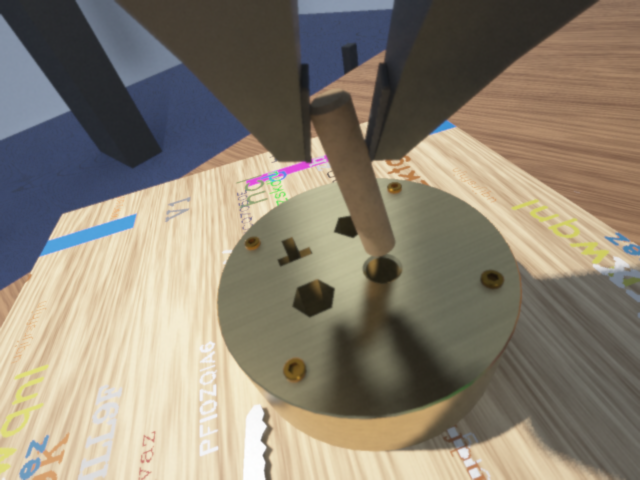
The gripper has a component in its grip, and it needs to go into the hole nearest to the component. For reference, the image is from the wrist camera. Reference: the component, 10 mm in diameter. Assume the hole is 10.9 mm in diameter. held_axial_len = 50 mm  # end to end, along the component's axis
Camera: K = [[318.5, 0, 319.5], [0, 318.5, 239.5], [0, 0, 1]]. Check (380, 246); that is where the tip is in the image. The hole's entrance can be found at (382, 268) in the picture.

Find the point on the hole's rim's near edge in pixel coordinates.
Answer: (383, 281)
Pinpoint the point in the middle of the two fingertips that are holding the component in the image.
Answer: (338, 151)
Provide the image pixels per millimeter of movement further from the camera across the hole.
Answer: 2.4
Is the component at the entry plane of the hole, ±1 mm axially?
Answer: no
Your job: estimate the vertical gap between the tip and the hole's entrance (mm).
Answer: 6 mm
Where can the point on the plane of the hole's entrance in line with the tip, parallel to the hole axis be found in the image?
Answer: (381, 259)
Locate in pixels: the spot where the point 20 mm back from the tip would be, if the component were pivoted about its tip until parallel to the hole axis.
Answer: (377, 196)
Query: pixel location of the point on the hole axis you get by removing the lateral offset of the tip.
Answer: (381, 255)
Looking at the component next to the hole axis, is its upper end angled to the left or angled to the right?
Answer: left
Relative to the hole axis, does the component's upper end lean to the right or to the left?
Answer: left
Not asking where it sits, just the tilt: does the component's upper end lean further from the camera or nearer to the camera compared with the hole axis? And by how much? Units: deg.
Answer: nearer, 1°
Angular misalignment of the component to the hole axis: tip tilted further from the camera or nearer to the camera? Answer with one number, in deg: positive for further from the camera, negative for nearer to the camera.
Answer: +1
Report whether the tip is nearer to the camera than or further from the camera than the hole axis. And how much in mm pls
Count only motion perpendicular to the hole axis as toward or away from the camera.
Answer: further, 4 mm
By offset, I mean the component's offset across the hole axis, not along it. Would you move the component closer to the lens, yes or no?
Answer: Yes
